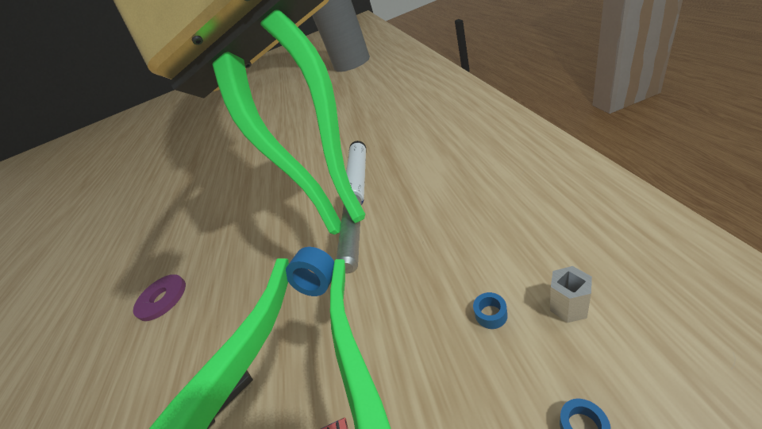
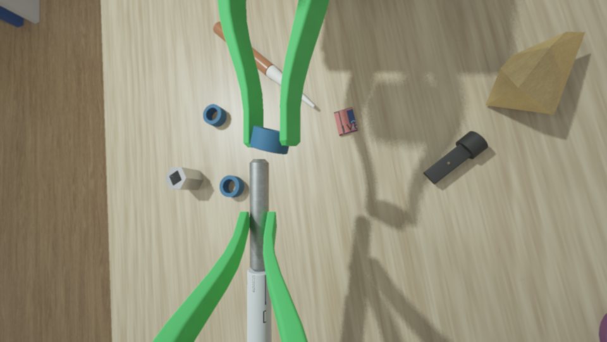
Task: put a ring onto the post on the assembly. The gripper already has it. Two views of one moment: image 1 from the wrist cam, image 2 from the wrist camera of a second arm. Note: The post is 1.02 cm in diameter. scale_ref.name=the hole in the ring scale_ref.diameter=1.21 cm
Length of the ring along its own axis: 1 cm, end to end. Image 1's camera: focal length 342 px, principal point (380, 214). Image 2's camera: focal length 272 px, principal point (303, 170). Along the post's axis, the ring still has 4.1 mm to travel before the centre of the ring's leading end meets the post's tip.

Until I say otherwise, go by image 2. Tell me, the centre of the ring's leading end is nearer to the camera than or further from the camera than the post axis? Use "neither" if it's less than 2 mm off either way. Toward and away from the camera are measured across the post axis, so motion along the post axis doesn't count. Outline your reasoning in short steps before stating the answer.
Image 2: leading end at (268, 149), post at (259, 159)
Image 1: leading end at (316, 263), post at (346, 268)
Let g be the gap along the axis, d the offset away from image 2's camera, and s the offset to the right in image 2
s ≈ 4.9 mm
In image 2 it looks 4.5 mm out along the axis: 1.0 g - 0.03 d = 4.5
In image 1 it looks -12.9 mm across the axis (right is positive): 0.75 d - 0.66 s = -12.9
Solving: g = 4.1 mm, d = -12.9 mm
Answer: Nearer

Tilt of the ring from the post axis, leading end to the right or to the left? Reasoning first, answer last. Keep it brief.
Leading end at (268, 149)
10 mm back along its center line: (273, 129)
If it were straight, that would be at (268, 129)
The difference has a component of 4.2 px to the right
At about 2.08 px/mm, that's 4.2 / 2.08 = 2.0 mm
Its back end leans asin(2.0 / 10) = 12° that way, so its leading end points to the left
Answer: Left

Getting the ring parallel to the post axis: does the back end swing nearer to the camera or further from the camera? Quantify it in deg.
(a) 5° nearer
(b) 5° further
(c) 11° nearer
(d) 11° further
d
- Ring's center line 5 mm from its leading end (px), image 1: (311, 271)
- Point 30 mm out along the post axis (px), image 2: (259, 102)
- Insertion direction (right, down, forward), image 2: [0.00, 1.00, 0.01]
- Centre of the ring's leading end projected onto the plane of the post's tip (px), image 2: (268, 158)
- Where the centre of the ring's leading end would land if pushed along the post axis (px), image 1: (317, 257)

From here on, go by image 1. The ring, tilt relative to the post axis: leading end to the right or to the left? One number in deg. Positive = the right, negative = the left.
16

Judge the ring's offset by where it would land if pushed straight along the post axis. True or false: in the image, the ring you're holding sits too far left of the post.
True

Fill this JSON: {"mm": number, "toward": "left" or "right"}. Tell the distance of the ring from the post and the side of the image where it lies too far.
{"mm": 13.2, "toward": "left"}
